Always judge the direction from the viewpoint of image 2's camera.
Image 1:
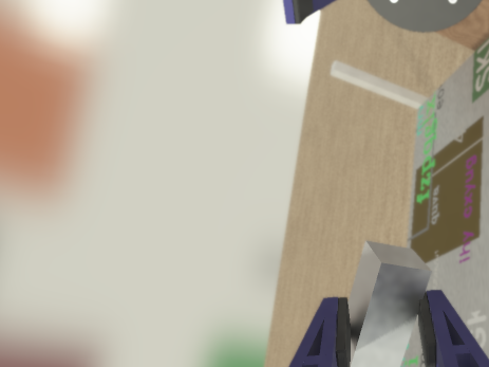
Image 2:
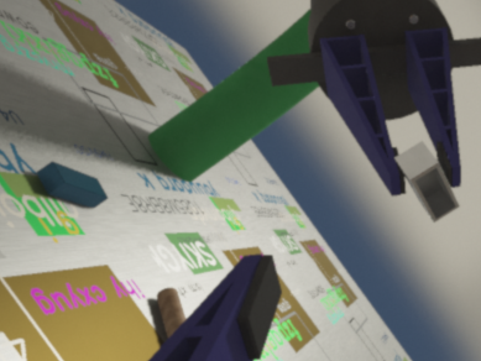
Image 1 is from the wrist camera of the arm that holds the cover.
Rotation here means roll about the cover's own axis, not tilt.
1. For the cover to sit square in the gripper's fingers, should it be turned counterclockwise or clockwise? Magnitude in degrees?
Clockwise, 20°
